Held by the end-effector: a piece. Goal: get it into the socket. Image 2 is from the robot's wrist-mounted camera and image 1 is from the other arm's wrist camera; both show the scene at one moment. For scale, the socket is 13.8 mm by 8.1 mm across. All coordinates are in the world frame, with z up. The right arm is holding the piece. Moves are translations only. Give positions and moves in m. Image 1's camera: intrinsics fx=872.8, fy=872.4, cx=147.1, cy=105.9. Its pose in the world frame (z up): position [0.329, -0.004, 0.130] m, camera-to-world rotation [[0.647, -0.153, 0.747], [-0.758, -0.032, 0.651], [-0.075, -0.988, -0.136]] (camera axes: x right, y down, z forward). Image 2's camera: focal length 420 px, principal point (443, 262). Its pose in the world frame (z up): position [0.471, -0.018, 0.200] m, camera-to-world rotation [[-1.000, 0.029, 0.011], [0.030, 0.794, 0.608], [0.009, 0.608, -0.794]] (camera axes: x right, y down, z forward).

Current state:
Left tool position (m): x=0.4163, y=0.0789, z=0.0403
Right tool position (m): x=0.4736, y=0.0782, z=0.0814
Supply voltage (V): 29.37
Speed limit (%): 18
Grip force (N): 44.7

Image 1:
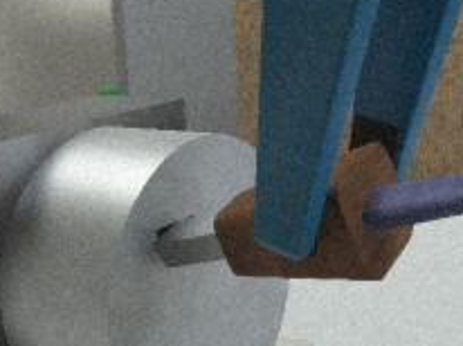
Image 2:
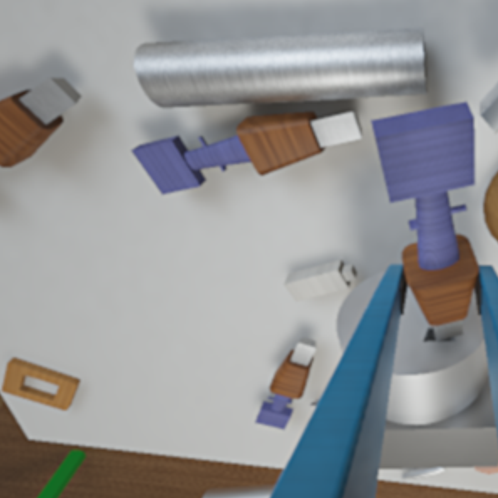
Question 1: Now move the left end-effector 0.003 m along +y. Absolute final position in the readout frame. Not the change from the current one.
x=0.4163, y=0.0819, z=0.0403
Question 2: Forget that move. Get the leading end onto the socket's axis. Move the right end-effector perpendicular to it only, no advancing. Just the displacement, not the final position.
x=0.0038, y=0.0000, z=0.0001
